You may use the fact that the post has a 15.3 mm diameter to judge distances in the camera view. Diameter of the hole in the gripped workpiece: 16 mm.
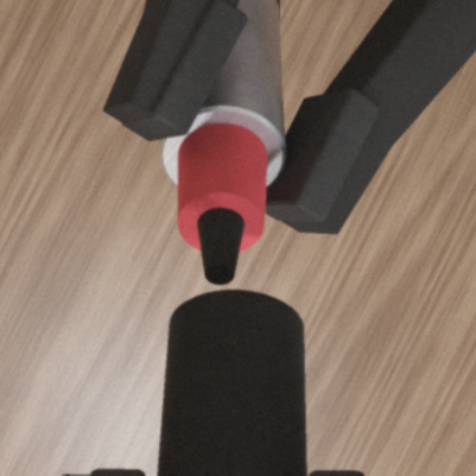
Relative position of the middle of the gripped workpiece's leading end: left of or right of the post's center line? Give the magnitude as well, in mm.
right, 2.6 mm

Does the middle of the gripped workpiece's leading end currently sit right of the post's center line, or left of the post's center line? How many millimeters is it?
right, 2.6 mm

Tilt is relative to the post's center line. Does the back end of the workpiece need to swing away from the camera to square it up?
No

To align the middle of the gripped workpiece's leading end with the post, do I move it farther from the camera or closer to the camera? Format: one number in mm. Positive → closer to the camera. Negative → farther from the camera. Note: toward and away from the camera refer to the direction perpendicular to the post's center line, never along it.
-1.3
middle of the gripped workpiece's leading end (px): (236, 327)
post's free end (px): (219, 275)
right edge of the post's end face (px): (234, 275)
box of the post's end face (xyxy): [204, 264, 234, 285]
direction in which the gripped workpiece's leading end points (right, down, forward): [0.07, -0.75, 0.66]
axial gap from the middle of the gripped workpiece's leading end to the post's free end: 11.2 mm
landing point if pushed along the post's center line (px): (236, 269)
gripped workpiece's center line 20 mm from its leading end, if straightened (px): (235, 448)
